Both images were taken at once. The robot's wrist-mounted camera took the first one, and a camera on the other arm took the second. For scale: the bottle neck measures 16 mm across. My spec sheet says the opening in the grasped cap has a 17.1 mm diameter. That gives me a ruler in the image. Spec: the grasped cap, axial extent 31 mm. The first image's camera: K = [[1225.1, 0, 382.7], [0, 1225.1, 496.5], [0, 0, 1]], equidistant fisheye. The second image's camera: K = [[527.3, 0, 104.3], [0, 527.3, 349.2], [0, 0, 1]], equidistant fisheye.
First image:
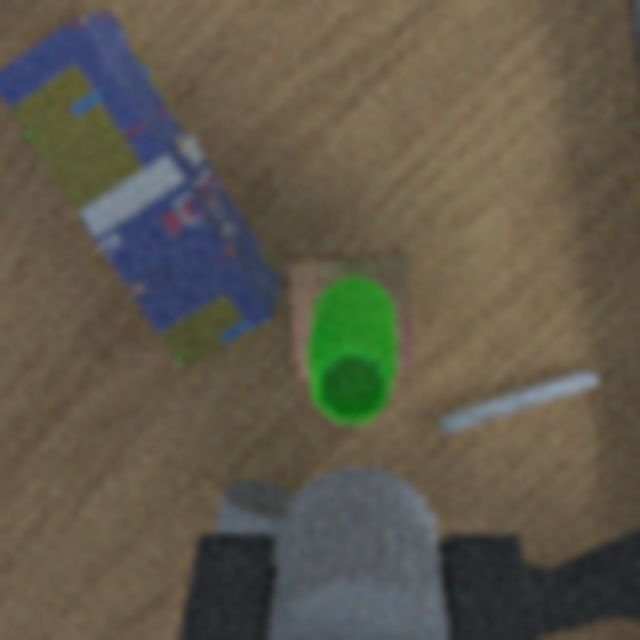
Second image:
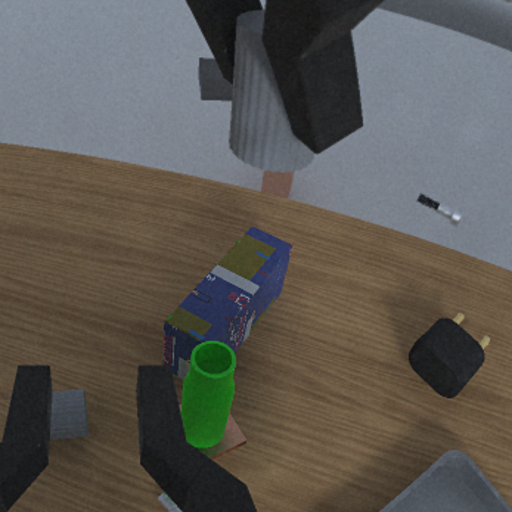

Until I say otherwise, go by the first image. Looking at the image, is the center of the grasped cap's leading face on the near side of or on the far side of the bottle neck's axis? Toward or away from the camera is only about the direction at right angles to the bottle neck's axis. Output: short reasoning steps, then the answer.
The first image: leading end at [359, 537], bottle neck at [351, 387]
The second image: leading end at [271, 148], bottle neck at [213, 358]
Let g be the gap along the axis, d the offset away from the first image's camera, and s the offset to the right in the first image
s ≈ 1.5 mm
In the first image it looks 19.9 mm out along the axis: 0.33 g + 0.95 d - 0.01 s = 19.9
In the second image it looks 51.2 mm out along the axis: 0.58 g - 0.44 d - 0.68 s = 51.2
Solving: g = 83.8 mm, d = -8.2 mm
=> near side
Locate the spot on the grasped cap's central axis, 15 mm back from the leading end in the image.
[359, 590]
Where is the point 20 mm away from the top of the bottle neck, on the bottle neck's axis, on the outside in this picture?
[350, 423]
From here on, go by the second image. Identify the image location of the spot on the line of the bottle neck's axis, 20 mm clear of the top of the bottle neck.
[219, 322]
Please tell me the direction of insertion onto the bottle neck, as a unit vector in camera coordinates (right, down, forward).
[0.08, 0.59, 0.80]
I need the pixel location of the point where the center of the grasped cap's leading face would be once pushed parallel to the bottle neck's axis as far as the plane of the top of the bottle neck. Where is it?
[235, 354]
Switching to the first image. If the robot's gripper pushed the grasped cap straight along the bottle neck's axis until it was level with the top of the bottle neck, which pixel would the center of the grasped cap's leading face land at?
[359, 350]
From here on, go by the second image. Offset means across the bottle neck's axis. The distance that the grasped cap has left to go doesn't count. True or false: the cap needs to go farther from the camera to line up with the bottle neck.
False
